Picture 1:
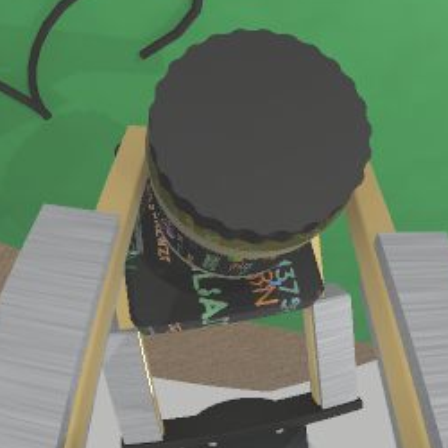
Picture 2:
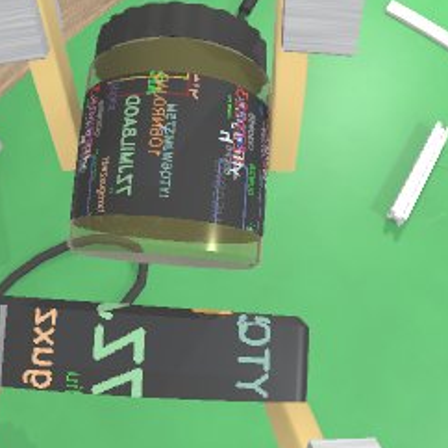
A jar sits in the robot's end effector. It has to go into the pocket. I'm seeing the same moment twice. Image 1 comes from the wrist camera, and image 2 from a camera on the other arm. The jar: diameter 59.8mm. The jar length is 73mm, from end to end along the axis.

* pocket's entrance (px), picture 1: (210, 217)
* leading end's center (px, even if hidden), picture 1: (232, 202)
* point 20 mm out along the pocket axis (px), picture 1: (211, 197)
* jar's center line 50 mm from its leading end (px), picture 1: (250, 155)
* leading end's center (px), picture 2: (163, 260)
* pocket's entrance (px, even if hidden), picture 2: (134, 321)
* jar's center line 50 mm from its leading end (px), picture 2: (176, 107)
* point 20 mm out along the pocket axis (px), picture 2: (138, 258)
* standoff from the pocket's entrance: 1.92 cm
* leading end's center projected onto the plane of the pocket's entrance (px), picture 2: (160, 322)
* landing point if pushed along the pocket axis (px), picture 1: (229, 222)

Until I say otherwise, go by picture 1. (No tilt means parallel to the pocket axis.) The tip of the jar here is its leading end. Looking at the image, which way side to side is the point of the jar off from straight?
Left

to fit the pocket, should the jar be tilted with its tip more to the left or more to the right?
right

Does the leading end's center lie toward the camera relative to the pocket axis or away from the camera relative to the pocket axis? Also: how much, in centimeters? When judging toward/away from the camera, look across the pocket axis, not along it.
toward, 0.11 cm

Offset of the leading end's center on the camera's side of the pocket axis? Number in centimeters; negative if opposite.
0.11

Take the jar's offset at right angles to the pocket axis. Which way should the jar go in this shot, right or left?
It should go left.

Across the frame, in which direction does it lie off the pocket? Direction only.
right

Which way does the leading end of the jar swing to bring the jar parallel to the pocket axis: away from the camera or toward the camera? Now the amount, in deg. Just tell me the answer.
toward, 9°

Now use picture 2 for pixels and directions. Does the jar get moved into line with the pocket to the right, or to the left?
left

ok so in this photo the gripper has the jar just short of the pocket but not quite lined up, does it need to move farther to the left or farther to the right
farther to the left
